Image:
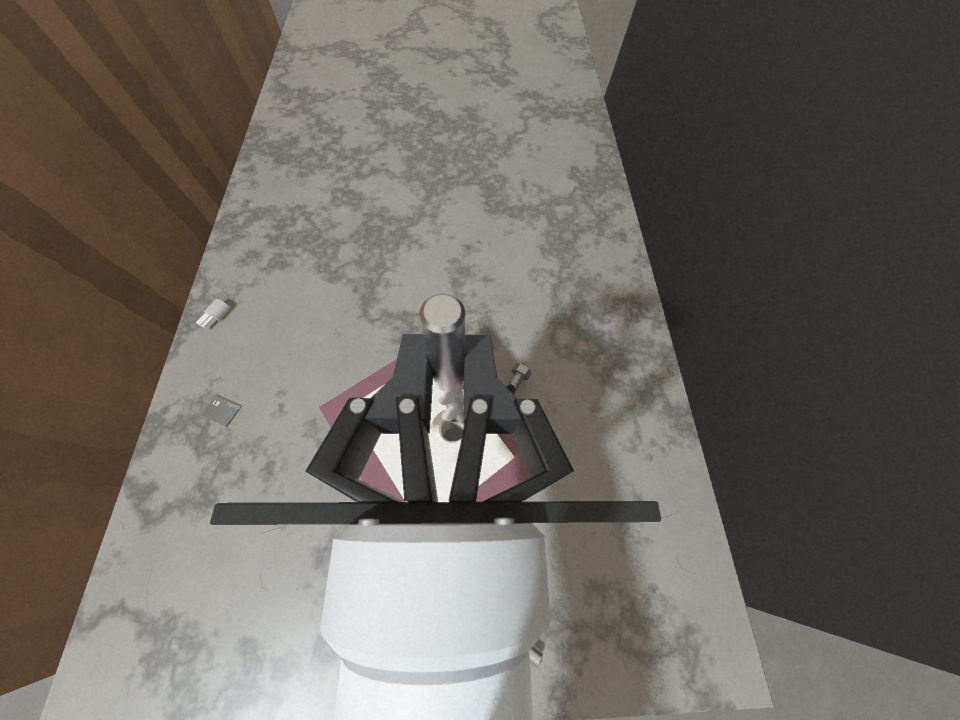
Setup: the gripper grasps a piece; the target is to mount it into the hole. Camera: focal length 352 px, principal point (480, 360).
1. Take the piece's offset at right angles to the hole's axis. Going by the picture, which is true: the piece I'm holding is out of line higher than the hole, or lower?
higher
